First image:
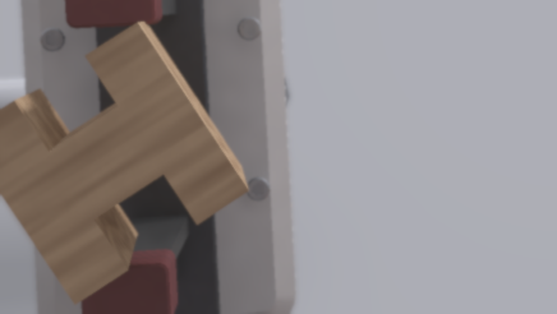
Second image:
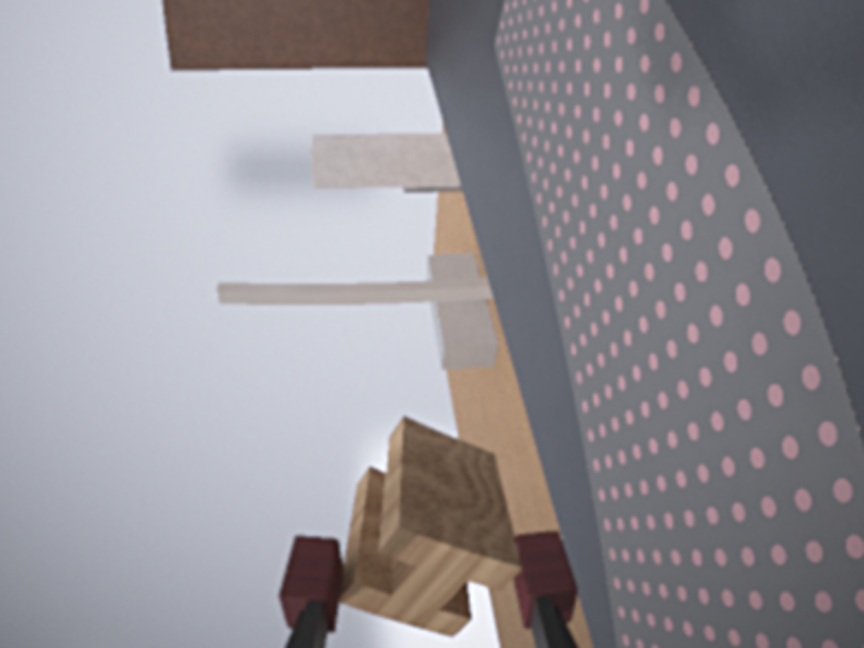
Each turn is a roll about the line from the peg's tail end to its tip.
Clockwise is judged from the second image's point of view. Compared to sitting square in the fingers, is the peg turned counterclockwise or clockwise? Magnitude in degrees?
clockwise, 30°
